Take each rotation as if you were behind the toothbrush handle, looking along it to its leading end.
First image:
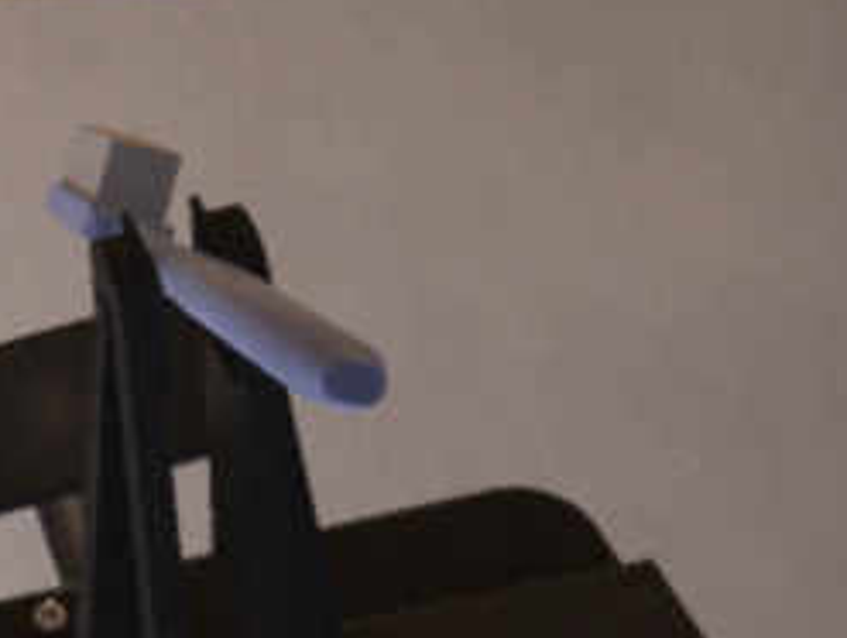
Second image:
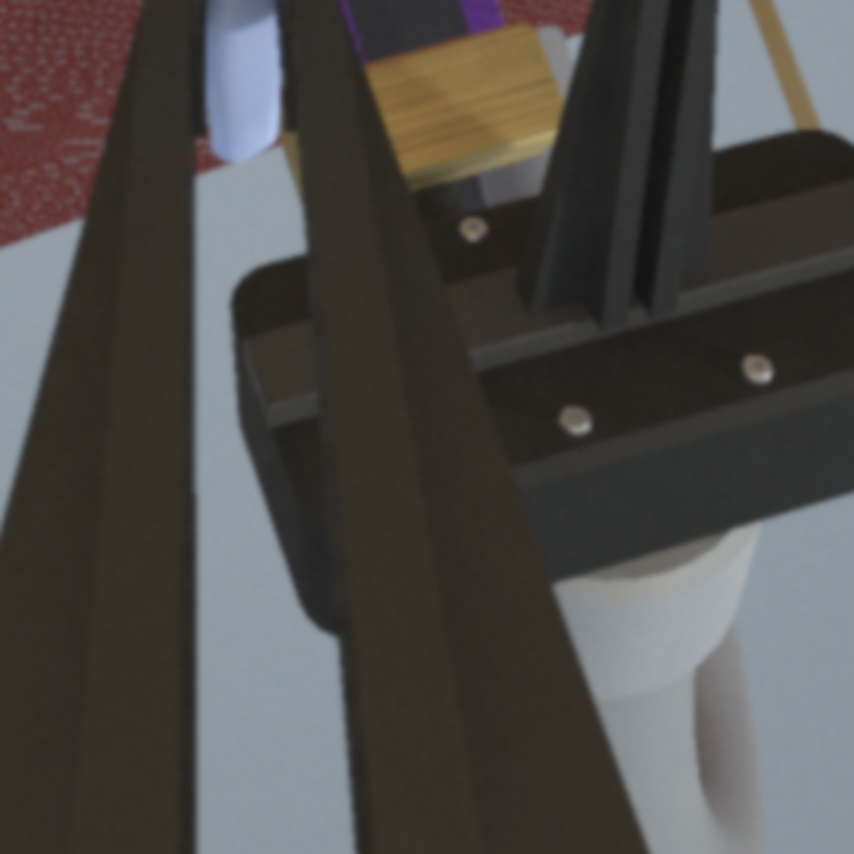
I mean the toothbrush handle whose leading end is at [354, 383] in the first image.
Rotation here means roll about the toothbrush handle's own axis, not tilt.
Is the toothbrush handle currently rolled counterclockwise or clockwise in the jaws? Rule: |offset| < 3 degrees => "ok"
counterclockwise
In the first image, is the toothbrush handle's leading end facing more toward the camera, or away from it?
toward
